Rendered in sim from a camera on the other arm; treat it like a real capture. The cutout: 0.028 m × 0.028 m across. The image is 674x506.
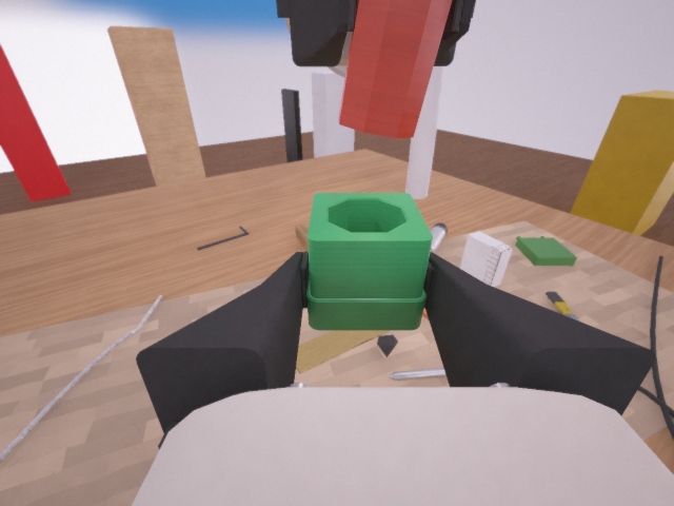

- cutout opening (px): (365, 213)
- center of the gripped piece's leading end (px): (374, 128)
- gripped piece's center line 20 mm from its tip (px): (390, 58)
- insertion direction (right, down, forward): [0.00, 0.84, 0.54]
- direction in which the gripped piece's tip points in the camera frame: [-0.17, 0.84, 0.51]
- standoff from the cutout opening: 28 mm
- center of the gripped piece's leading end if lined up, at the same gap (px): (370, 131)
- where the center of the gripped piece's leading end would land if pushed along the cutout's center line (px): (369, 207)
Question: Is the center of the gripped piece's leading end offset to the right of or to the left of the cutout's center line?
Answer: right
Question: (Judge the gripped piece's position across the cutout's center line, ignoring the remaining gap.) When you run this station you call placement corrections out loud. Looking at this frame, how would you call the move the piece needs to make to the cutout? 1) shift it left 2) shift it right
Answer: 1
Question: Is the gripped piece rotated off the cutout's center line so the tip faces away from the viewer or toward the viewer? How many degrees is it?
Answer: 2.1° toward
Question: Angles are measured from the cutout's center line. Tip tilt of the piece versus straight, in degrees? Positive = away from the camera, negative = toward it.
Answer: -2.1°
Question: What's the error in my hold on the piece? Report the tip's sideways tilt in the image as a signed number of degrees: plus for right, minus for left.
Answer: -9.5°
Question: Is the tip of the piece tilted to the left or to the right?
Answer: The tip is tilted to the left.
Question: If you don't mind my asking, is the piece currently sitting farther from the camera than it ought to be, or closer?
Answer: farther
